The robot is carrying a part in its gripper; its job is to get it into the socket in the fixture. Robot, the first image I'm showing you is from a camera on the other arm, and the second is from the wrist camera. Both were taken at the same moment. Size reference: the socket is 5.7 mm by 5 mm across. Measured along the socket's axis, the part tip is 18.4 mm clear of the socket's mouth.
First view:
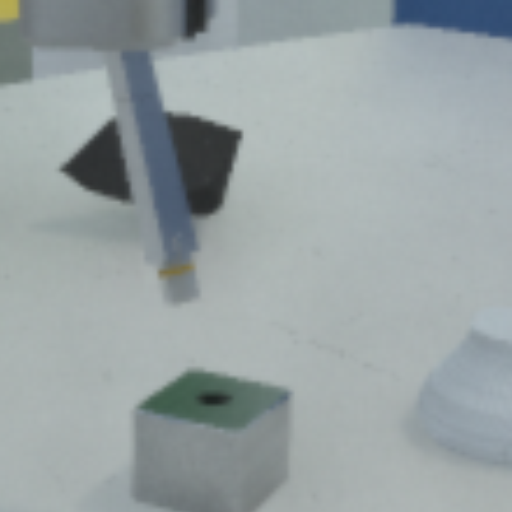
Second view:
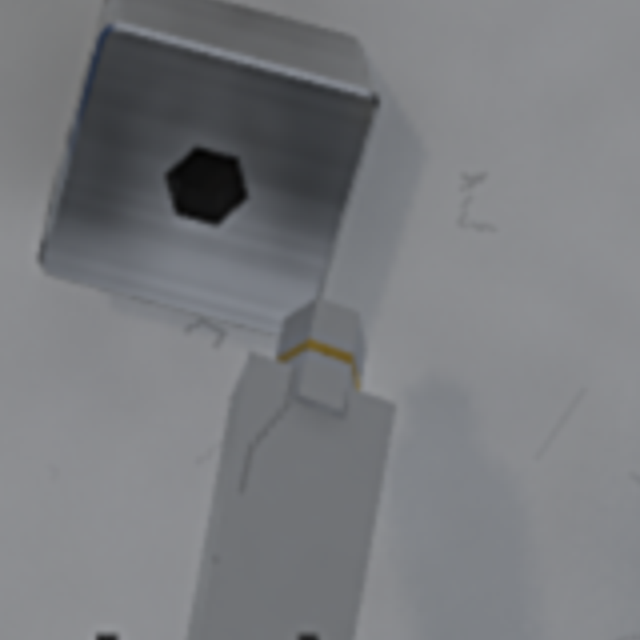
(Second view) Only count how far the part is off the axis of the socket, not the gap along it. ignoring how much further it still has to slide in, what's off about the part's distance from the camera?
it's too far
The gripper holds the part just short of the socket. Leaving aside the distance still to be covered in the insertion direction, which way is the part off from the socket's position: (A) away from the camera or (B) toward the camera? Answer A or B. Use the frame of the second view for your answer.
A
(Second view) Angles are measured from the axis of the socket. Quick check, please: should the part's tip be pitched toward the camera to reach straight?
No
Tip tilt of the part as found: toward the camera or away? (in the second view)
As found, the tip is tilted 14.9° toward the camera.
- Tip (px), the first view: [183, 301]
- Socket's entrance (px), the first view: [213, 398]
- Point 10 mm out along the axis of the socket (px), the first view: [215, 339]
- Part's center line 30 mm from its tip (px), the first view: [138, 104]
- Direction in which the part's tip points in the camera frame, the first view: [0.22, 0.96, 0.16]
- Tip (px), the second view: [325, 331]
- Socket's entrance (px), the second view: [206, 186]
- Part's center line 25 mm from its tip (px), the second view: [273, 616]
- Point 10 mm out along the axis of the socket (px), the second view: [207, 232]
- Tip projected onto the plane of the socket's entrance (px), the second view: [310, 234]
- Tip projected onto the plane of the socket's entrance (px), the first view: [182, 414]
